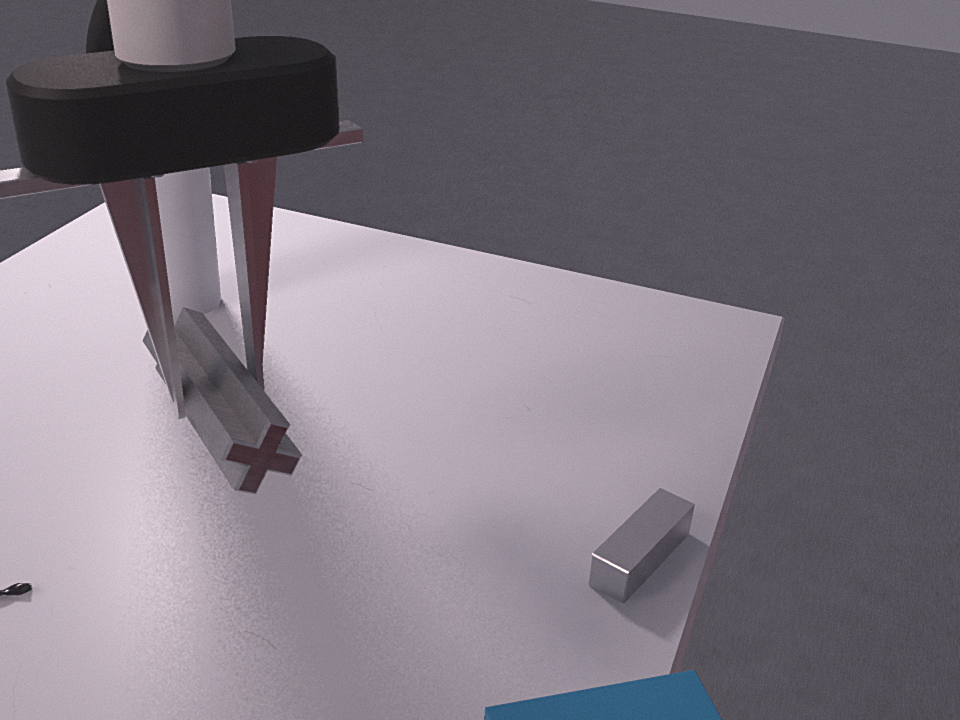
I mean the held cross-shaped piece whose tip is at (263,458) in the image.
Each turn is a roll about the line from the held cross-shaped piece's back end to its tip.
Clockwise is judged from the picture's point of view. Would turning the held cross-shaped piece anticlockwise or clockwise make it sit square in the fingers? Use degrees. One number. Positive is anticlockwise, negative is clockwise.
30.7

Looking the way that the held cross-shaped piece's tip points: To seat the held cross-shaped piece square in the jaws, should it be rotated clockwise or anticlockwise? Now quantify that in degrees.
30.7° clockwise

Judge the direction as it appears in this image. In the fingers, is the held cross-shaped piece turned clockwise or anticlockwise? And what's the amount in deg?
30.7° clockwise
